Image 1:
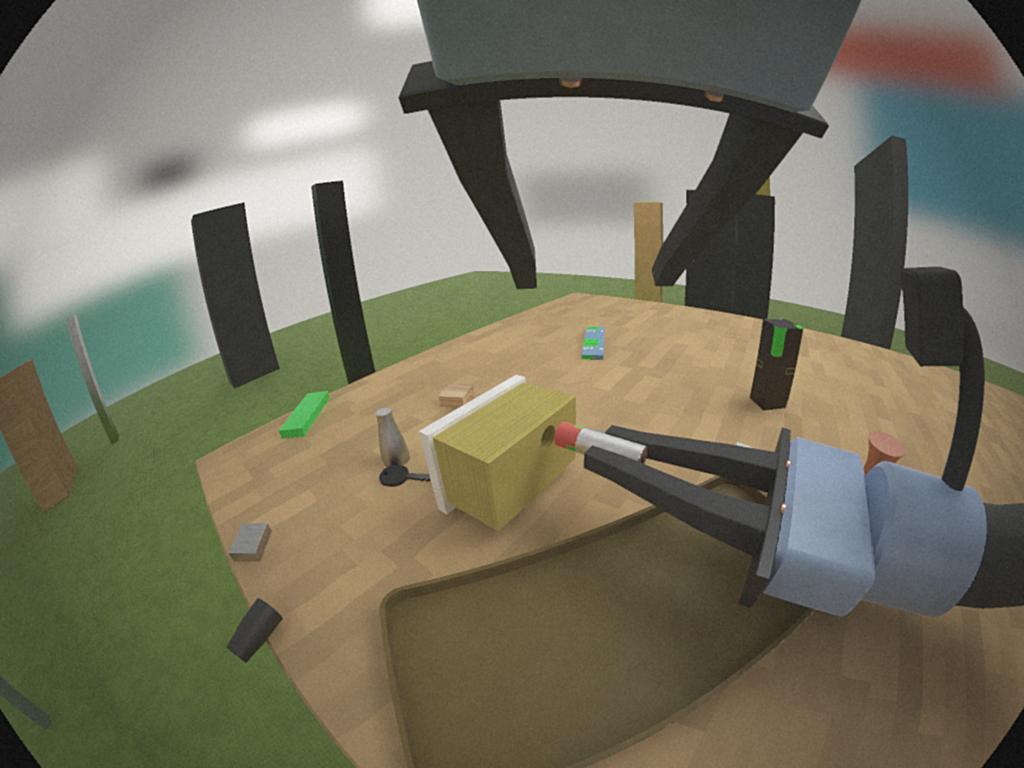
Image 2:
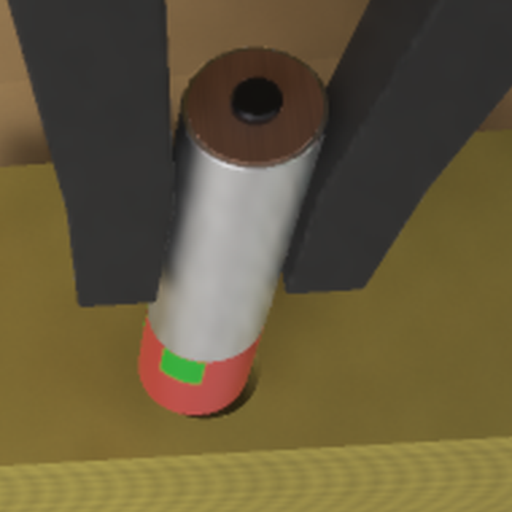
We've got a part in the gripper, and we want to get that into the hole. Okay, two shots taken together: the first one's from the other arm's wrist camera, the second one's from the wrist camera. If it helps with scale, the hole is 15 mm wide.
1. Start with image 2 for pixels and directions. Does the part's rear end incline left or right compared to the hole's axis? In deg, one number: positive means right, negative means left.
-0.3

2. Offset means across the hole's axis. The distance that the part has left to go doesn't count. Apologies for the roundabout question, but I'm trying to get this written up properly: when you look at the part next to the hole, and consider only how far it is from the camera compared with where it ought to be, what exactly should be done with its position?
Move it farther from the camera

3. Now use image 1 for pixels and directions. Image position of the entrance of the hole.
[548, 437]

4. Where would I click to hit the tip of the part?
[560, 433]

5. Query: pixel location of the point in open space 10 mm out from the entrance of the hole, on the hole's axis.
[562, 442]

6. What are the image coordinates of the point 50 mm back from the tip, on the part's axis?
[642, 459]

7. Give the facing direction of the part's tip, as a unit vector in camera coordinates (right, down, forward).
[-0.78, -0.22, 0.59]

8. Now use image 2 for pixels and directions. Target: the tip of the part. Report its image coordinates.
[193, 367]

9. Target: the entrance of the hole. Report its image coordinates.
[204, 369]

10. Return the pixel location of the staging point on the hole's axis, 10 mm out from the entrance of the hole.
[214, 330]

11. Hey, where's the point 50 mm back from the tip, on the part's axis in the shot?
[255, 105]

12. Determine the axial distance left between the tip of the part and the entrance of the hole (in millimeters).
6.8 mm

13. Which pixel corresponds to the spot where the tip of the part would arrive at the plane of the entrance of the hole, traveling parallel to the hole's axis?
[186, 392]

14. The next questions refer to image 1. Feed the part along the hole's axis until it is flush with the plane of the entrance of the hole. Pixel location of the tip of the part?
[550, 430]
